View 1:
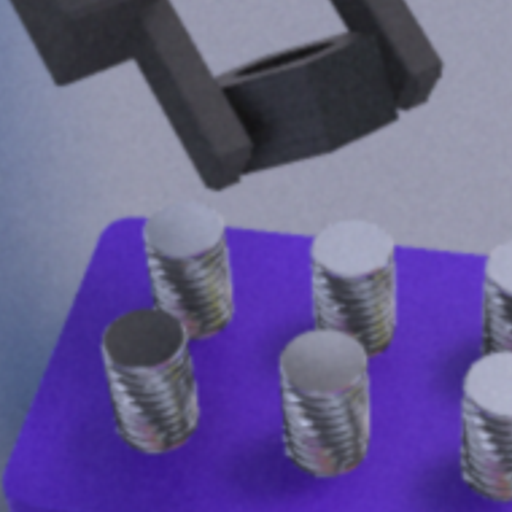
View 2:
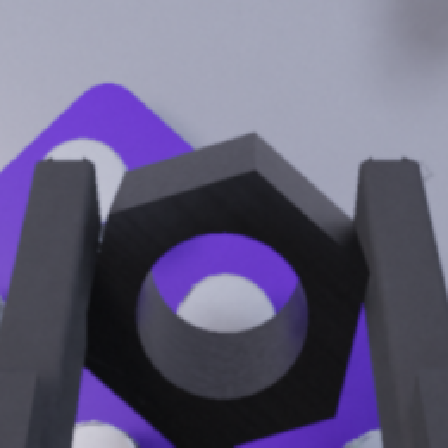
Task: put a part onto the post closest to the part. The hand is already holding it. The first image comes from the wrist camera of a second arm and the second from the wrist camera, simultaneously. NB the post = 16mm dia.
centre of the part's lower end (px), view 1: (310, 143)
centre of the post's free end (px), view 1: (322, 360)
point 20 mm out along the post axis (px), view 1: (318, 280)
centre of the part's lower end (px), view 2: (225, 260)
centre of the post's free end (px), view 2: (225, 325)
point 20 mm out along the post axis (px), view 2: (226, 301)
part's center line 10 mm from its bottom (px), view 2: (223, 300)
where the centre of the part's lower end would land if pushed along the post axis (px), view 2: (223, 330)
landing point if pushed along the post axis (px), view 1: (322, 356)
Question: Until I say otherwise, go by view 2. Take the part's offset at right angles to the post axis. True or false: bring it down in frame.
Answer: False
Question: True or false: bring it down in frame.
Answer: False
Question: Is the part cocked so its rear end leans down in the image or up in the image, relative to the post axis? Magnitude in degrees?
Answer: 34 deg down
